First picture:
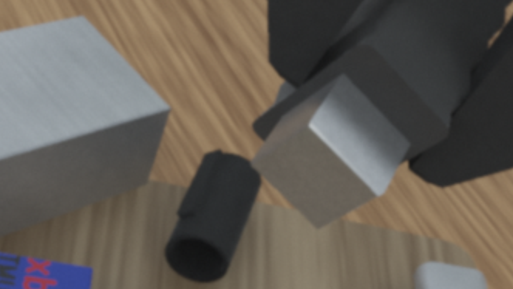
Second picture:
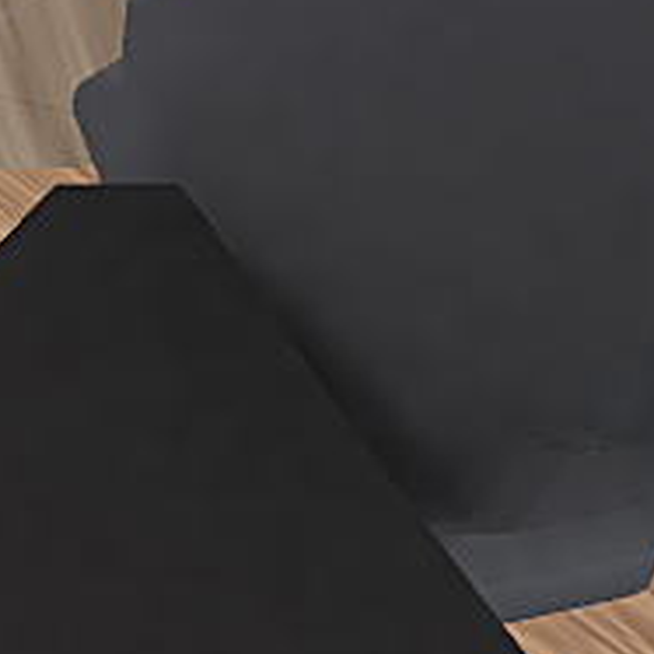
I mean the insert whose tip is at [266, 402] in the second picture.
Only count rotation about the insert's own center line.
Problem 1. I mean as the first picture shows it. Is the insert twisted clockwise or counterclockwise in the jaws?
clockwise
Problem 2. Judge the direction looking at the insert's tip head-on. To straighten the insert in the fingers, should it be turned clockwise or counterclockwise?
counterclockwise
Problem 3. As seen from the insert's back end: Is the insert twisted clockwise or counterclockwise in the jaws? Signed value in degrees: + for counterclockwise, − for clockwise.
12
